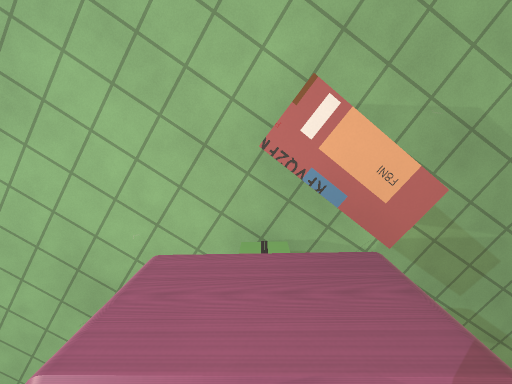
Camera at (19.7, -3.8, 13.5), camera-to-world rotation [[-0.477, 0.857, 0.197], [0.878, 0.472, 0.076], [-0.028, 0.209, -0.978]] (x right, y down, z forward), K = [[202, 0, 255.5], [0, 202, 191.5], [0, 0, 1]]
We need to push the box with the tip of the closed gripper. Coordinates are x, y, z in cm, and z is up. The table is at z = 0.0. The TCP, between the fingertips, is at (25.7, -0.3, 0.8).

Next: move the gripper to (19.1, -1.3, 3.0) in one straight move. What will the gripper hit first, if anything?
The box

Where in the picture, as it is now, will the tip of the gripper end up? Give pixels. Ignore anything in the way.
(310, 160)

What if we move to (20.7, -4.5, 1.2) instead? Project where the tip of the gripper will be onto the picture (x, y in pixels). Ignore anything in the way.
(243, 157)
